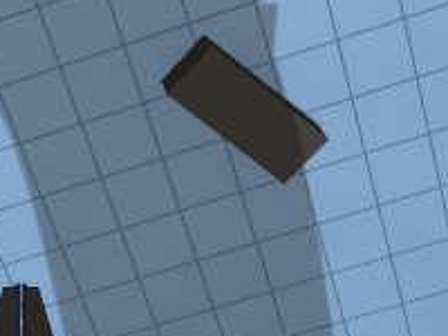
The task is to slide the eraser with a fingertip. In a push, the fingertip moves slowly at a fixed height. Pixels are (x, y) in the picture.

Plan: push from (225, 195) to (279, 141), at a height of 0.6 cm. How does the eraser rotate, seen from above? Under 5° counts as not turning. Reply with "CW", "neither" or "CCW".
CCW
